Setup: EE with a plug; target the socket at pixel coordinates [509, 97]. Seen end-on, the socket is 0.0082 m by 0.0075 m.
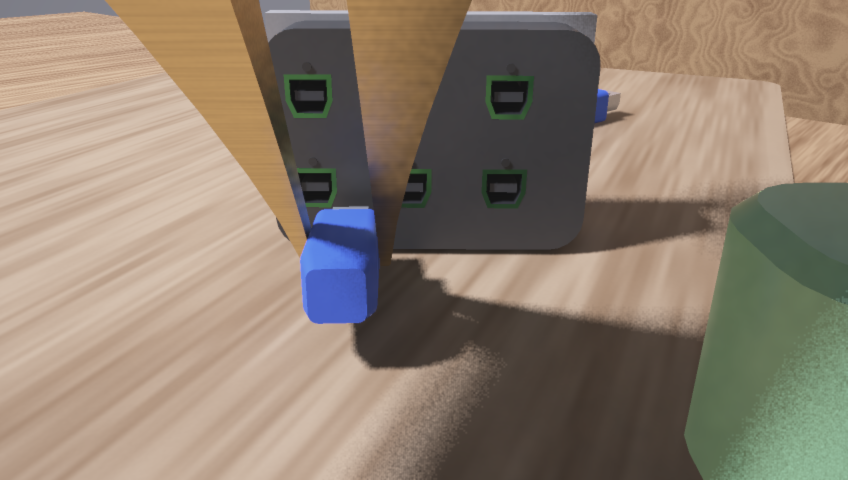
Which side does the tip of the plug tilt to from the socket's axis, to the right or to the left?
Left
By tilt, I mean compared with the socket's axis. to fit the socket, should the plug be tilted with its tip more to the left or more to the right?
right
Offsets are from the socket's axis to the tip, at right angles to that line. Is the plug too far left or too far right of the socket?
left
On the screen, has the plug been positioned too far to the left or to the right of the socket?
It has been positioned too far to the left.
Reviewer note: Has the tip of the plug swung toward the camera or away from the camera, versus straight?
The tip has swung 6° away from the camera.
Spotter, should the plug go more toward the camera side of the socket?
Yes
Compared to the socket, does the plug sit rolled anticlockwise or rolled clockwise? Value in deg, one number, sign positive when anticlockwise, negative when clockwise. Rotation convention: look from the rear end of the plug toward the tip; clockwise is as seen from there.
0
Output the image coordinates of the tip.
(351, 221)
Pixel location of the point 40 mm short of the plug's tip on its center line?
(338, 288)
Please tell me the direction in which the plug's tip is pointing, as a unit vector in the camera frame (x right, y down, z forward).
[-0.04, -0.31, 0.95]
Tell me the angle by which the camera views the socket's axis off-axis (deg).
14 deg
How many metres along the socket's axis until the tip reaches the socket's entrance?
Unclear from nearly end-on: about 0.0000 to 0.0100 m. A look from the side would settle it.
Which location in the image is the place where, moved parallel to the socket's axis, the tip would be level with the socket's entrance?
(354, 210)
